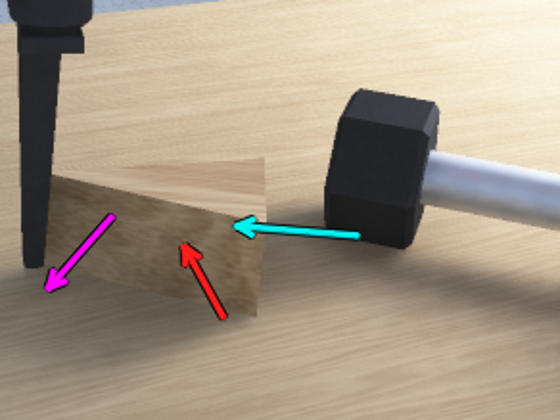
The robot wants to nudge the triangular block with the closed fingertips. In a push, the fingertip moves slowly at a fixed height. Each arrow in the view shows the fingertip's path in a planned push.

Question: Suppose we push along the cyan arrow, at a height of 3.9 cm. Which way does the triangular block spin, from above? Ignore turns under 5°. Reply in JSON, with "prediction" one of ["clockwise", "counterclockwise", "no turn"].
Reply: {"prediction": "clockwise"}
